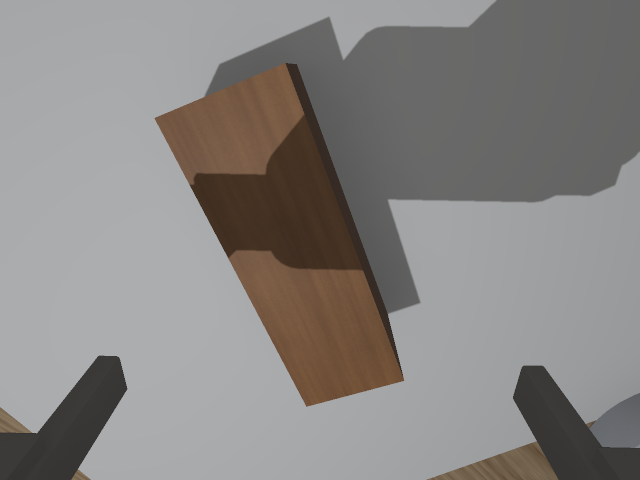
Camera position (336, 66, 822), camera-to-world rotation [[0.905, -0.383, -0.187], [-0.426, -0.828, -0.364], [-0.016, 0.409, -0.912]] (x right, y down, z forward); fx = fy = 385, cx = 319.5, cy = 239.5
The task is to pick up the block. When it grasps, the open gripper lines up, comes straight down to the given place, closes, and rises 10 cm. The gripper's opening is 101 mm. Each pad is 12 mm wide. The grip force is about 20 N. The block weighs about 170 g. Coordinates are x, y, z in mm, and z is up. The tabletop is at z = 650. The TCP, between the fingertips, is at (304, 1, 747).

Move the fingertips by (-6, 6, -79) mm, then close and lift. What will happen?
It's held firmly, and lifts cleanly.
